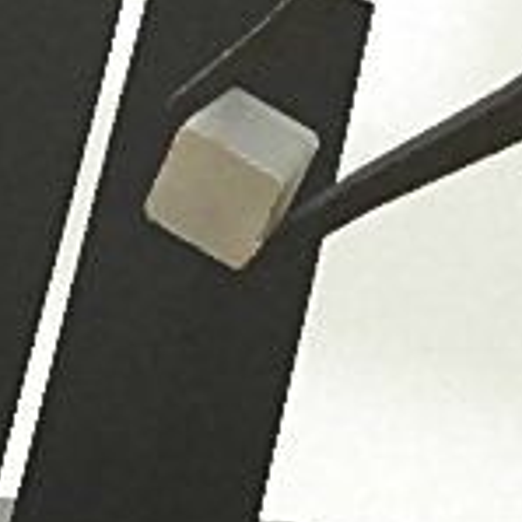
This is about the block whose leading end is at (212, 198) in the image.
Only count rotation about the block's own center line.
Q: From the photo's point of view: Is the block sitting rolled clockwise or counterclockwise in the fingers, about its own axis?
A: Counterclockwise
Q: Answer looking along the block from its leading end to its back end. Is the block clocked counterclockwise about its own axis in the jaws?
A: Yes
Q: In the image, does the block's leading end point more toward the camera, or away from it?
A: Toward
